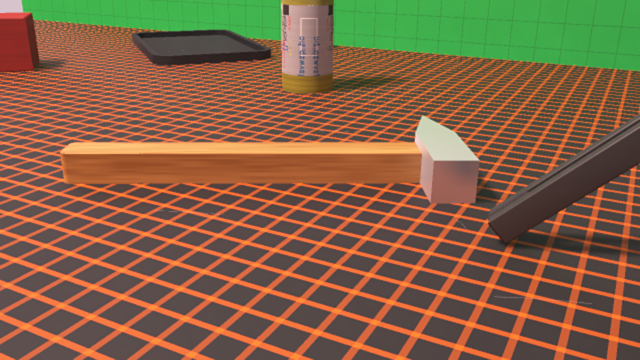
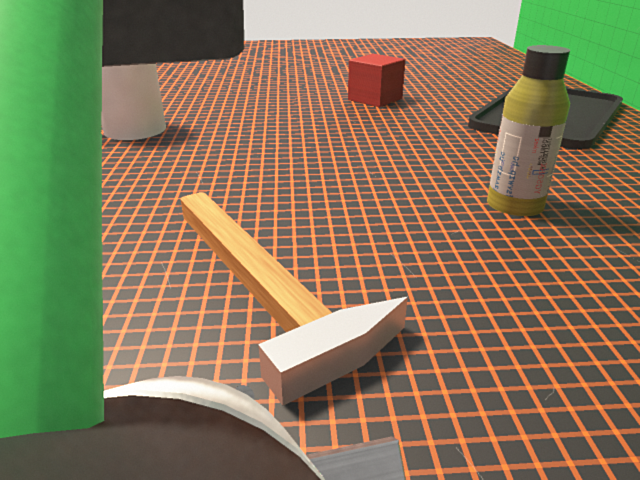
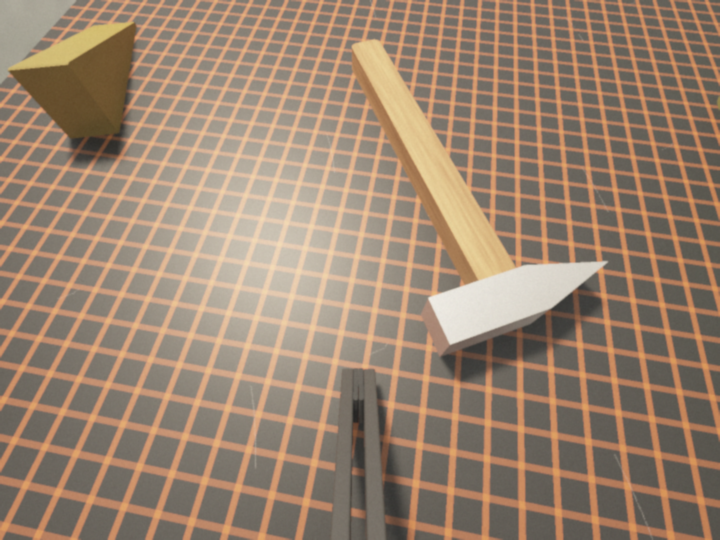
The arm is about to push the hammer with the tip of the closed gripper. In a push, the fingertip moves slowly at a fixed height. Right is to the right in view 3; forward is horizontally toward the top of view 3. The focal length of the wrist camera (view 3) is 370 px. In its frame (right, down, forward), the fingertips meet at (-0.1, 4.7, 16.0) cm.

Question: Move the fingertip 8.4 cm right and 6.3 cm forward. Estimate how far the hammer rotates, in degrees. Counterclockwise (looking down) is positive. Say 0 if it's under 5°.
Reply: 0
